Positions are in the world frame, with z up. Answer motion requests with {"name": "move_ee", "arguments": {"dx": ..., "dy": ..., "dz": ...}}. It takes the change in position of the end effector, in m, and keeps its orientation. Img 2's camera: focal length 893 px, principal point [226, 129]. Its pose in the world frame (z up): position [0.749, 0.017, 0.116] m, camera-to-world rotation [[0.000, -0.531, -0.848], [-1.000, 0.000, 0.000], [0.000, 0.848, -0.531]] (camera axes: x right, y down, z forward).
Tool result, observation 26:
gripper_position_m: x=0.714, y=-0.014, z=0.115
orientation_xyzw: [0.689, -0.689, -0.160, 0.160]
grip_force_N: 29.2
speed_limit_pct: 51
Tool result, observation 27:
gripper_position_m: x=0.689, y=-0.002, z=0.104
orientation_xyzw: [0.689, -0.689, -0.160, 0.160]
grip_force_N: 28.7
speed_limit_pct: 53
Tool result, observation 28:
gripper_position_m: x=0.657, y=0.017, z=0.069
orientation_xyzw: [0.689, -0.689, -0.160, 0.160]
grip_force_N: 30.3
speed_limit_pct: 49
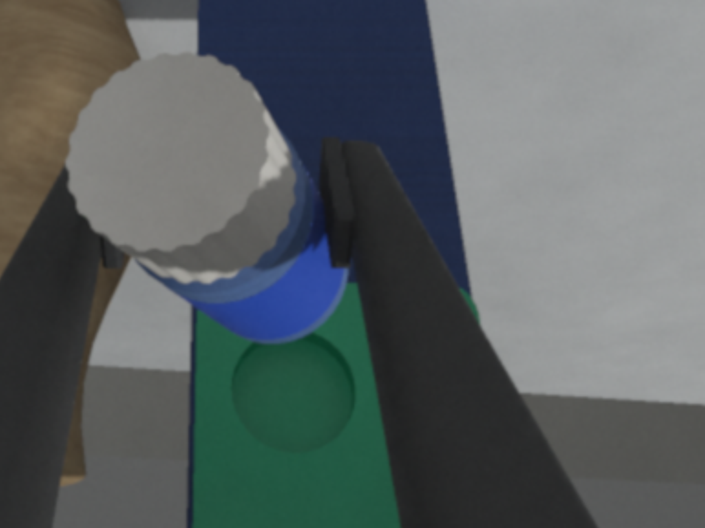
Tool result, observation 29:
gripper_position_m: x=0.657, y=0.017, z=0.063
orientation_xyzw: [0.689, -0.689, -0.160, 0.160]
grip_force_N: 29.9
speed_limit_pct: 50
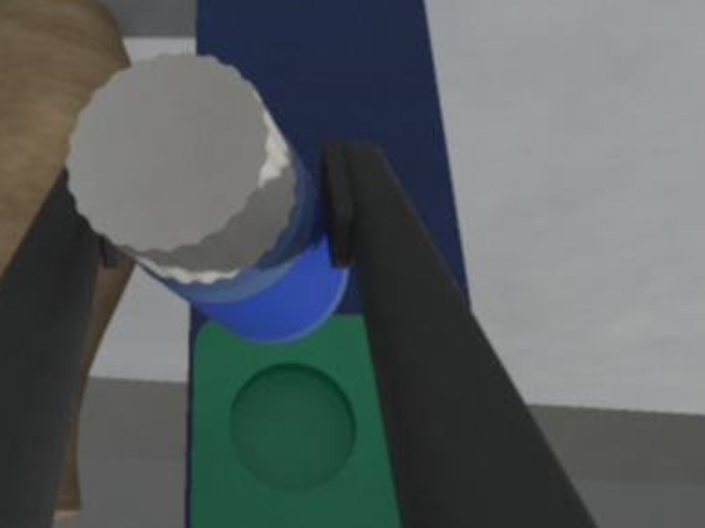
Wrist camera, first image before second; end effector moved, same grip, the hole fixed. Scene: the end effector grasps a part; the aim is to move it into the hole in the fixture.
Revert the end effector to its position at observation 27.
{"name": "move_ee", "arguments": {"dx": 0.032, "dy": -0.019, "dz": 0.041}}

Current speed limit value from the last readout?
50%
